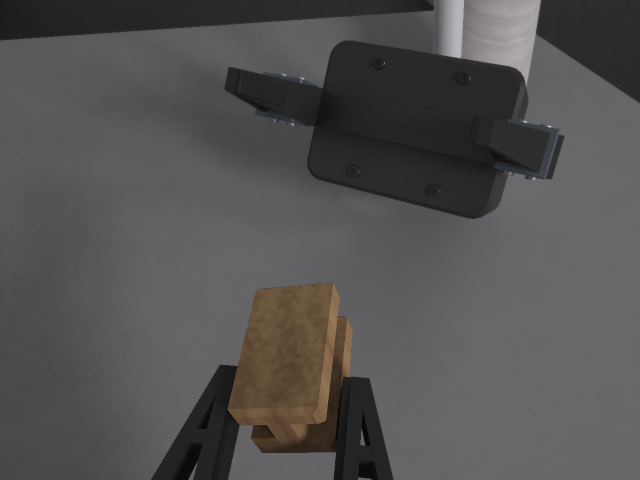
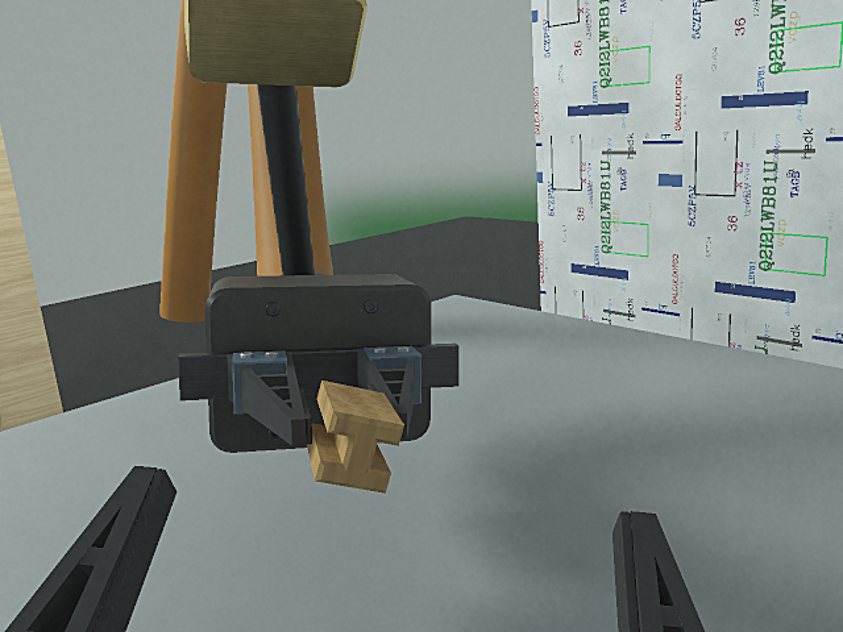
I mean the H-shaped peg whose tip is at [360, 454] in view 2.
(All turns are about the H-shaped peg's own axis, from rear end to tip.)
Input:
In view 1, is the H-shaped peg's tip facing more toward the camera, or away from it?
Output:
Away
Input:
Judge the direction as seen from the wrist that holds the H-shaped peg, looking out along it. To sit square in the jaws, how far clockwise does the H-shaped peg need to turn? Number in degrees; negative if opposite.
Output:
15
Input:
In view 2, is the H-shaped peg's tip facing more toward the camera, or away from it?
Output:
Toward
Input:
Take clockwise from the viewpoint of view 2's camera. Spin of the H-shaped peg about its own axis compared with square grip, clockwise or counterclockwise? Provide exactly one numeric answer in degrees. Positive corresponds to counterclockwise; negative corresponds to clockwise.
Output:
-15
